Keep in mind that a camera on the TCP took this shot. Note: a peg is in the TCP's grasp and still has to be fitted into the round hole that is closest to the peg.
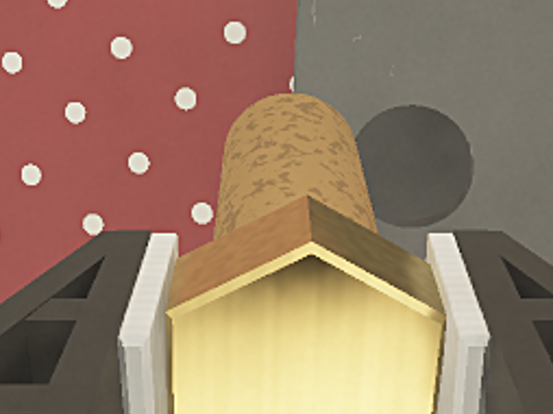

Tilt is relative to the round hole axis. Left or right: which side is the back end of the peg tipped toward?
Right
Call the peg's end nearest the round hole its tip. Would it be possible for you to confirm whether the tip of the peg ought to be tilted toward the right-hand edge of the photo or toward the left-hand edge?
It ought to be tilted toward the right-hand edge.
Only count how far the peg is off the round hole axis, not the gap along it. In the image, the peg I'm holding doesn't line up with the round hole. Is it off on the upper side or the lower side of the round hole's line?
upper
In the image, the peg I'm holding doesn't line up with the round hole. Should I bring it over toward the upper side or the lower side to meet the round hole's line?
lower
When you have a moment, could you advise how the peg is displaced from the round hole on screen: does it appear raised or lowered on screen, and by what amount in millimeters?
Raised, 4.2 mm
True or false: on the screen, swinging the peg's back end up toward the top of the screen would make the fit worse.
False
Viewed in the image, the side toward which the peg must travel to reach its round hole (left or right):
Right
